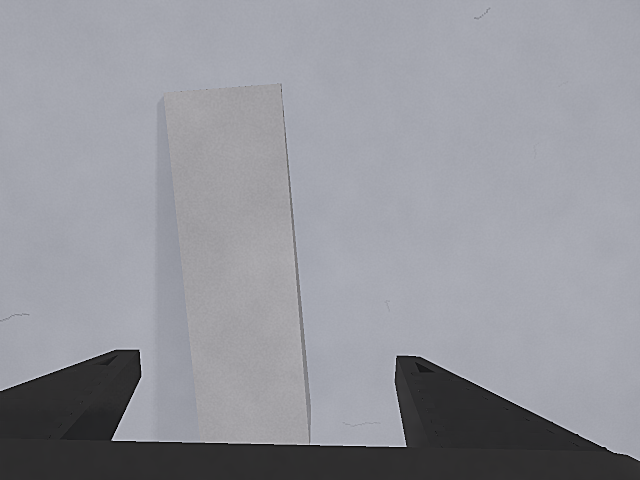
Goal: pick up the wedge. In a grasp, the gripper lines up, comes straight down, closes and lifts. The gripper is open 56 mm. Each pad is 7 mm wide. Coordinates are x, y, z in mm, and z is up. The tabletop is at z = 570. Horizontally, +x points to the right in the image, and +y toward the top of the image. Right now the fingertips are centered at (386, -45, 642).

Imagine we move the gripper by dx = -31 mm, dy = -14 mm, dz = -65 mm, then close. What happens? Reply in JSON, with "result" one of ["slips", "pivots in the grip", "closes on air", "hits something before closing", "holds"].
{"result": "hits something before closing"}

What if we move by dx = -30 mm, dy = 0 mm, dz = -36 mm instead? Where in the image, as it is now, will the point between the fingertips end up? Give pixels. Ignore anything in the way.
(173, 300)

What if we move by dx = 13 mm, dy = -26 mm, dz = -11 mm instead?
(325, 432)
